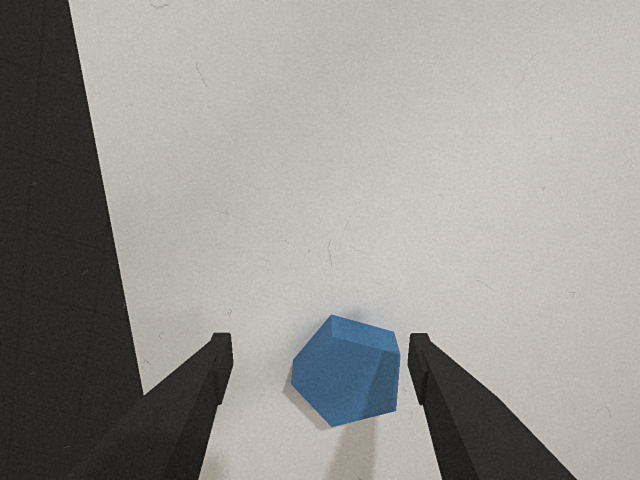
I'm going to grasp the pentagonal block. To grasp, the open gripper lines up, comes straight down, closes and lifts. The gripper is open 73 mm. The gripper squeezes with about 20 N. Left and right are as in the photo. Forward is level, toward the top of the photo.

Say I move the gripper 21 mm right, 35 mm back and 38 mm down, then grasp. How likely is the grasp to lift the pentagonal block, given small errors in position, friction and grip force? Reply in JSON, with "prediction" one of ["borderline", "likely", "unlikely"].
{"prediction": "borderline"}

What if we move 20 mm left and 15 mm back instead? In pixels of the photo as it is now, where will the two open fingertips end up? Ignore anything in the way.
(188, 377) and (358, 377)

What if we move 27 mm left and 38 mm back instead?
(179, 419) and (341, 419)

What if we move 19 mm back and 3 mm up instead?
(234, 390) and (406, 390)

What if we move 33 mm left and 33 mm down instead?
(178, 307) and (327, 308)

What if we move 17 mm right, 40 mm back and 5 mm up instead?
(277, 431) and (442, 432)

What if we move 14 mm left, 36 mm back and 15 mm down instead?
(215, 393) and (367, 393)

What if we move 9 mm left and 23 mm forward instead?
(205, 299) and (390, 299)
